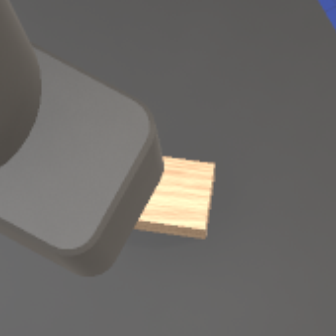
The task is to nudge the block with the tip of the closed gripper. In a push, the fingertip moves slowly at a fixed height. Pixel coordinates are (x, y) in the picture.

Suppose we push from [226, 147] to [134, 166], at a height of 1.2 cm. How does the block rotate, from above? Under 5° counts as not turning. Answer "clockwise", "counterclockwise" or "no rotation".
counterclockwise
